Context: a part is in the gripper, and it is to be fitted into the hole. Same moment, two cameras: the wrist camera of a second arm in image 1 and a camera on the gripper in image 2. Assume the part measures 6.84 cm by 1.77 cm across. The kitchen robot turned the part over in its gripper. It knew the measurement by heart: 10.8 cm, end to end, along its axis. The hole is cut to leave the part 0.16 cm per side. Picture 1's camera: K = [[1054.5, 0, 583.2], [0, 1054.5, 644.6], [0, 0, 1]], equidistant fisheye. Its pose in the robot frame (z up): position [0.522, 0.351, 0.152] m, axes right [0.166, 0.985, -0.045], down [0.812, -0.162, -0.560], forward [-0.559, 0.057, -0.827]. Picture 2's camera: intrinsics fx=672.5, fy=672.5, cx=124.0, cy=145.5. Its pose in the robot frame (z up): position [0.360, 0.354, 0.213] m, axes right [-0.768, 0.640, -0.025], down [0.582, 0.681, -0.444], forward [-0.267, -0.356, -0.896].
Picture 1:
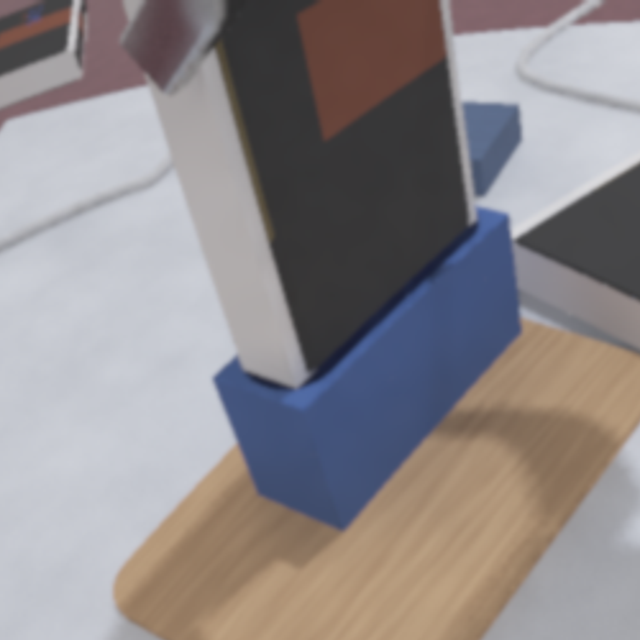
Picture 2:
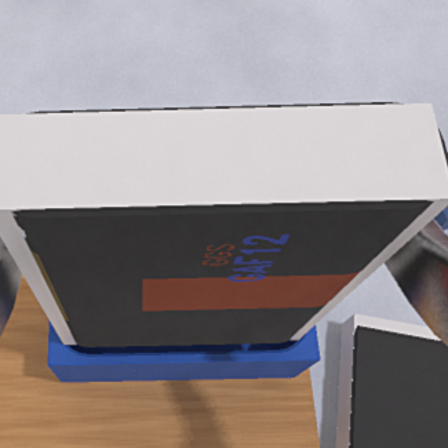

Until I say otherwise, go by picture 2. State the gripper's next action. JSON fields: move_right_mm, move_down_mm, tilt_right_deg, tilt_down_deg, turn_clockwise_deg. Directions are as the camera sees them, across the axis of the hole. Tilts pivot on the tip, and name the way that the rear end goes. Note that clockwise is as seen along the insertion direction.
{"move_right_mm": 0.0, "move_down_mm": 0.0, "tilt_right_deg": 0, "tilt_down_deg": 0, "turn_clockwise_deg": 0}
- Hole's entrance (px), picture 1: (367, 286)
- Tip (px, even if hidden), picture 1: (367, 286)
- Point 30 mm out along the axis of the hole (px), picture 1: (342, 174)
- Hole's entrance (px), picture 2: (181, 314)
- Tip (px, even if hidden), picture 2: (181, 314)
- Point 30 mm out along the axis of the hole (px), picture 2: (187, 288)
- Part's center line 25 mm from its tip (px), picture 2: (186, 293)
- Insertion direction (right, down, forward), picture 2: [0.02, 0.44, 0.90]
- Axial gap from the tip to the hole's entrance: 0 mm
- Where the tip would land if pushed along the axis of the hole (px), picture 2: (181, 314)
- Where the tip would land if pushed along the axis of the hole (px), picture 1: (367, 286)
